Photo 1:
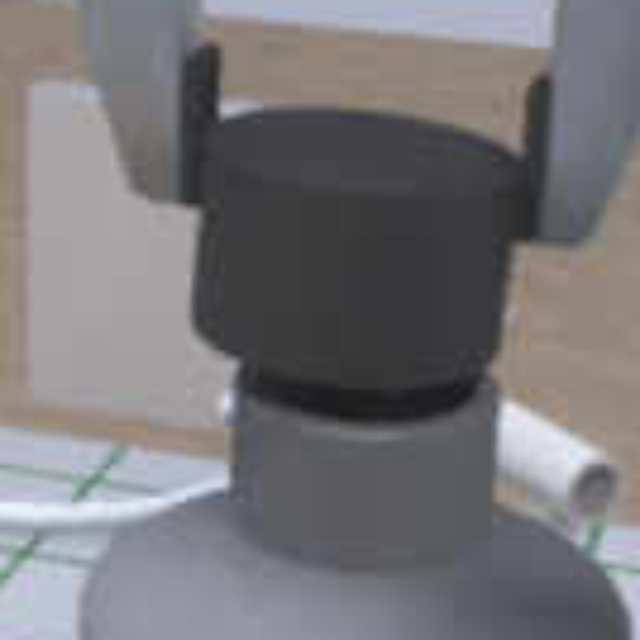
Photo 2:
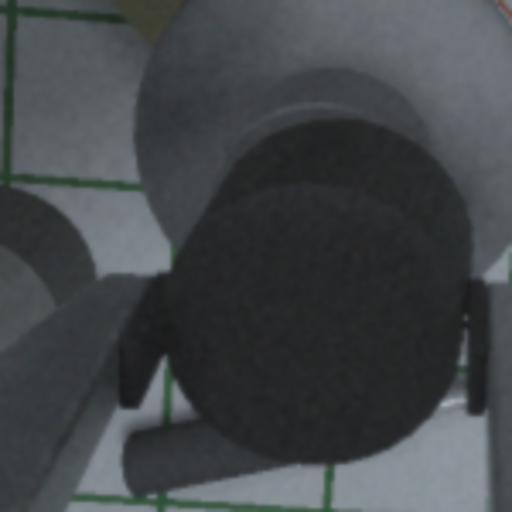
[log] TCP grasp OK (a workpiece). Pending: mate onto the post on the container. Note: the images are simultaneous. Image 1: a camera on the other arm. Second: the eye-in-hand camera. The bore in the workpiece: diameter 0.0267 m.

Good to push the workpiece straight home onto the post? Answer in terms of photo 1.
No. Swing the workpiece's tail end 3.4° left, pivoting on its leading end. Shift the workpiece 2 mm right and 3 mm toward the camera. Then guide it straight on.

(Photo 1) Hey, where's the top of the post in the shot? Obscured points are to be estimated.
[367, 380]

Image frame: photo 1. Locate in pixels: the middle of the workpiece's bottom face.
[344, 331]

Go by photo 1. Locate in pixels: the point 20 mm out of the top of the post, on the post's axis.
[378, 183]

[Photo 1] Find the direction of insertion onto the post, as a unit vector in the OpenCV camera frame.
[-0.04, 0.95, 0.31]

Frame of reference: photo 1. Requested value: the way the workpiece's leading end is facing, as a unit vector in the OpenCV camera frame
[-0.10, 0.95, 0.30]

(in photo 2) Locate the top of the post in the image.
[319, 211]

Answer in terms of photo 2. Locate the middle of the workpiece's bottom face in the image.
[340, 244]

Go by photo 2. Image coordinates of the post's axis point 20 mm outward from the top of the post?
[296, 290]

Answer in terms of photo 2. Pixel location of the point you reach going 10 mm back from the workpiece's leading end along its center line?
[326, 286]

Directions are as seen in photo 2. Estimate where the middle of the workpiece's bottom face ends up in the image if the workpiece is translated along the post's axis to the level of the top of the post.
[344, 230]

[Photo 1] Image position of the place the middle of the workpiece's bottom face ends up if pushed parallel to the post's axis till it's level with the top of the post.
[342, 368]
